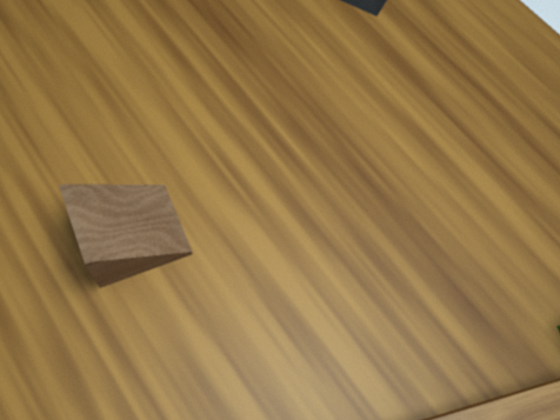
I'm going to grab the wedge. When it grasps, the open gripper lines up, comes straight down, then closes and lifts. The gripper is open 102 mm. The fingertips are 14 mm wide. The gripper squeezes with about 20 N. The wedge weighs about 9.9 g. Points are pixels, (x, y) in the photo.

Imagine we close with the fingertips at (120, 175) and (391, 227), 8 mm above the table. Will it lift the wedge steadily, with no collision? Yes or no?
No
